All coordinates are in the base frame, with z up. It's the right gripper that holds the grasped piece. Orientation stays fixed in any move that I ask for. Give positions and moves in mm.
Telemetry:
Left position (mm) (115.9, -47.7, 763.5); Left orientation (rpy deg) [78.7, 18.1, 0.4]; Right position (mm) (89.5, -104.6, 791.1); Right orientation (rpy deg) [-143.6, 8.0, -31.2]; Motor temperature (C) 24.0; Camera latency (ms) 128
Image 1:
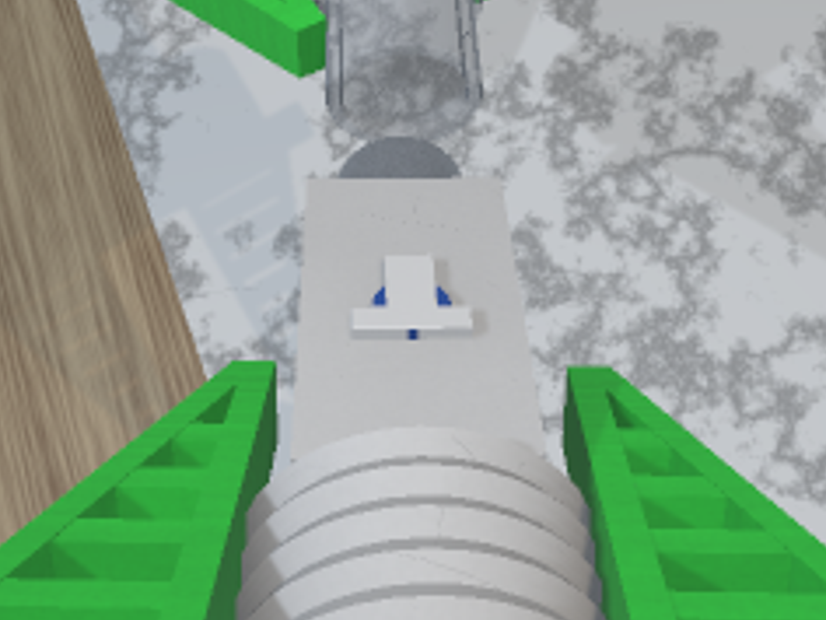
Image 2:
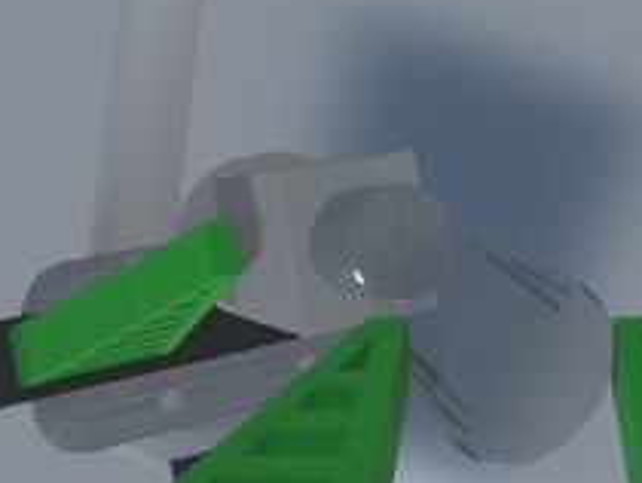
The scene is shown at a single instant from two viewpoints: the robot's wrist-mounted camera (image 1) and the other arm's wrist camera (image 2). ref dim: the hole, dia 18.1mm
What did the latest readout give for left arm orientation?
[78.7, 18.1, 0.4]
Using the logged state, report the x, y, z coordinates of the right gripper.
(89.5, -104.6, 791.1)
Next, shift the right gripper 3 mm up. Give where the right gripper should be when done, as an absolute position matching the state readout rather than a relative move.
(89.5, -104.6, 794.1)
